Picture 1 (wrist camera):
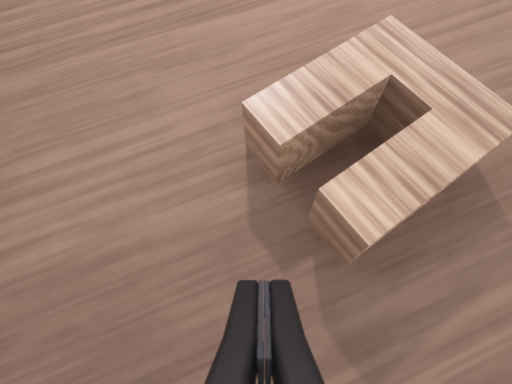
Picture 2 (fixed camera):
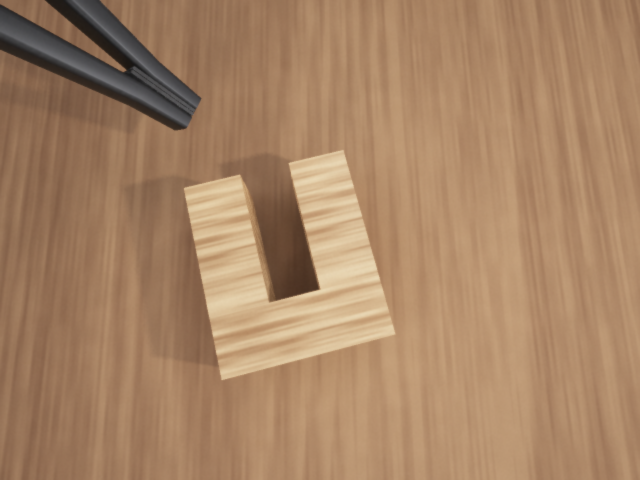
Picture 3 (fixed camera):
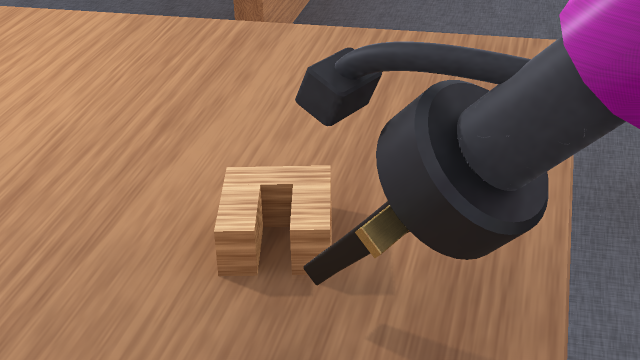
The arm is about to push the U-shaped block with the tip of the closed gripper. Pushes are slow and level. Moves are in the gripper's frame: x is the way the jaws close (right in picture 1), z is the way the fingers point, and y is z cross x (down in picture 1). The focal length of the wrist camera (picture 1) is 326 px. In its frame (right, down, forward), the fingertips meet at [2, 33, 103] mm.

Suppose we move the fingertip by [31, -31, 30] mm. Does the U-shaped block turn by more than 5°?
No.
